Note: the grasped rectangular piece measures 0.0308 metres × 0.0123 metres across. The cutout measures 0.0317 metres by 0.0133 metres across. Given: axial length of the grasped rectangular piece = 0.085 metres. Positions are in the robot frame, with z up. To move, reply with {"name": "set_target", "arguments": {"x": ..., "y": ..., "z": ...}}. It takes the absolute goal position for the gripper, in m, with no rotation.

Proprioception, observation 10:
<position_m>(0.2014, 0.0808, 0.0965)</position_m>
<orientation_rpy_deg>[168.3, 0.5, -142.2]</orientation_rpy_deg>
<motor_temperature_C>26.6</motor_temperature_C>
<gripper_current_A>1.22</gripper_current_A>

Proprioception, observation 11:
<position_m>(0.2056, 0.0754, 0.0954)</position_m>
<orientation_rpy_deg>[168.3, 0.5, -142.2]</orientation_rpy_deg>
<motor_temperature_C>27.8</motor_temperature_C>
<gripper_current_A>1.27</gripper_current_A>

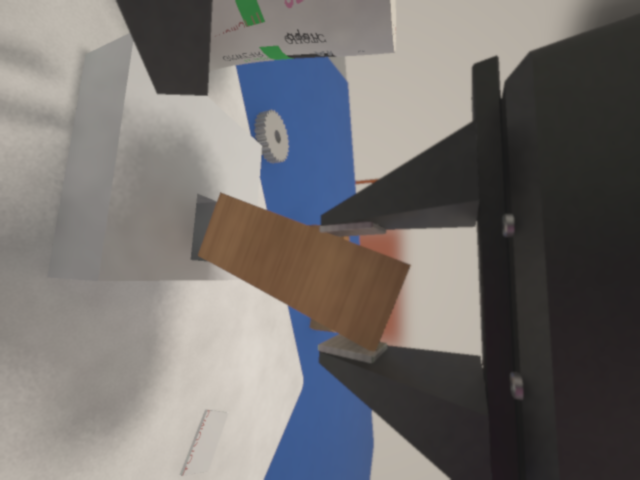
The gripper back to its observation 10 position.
{"name": "set_target", "arguments": {"x": 0.2014, "y": 0.0808, "z": 0.0965}}
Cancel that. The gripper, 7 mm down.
{"name": "set_target", "arguments": {"x": 0.2056, "y": 0.0754, "z": 0.0884}}
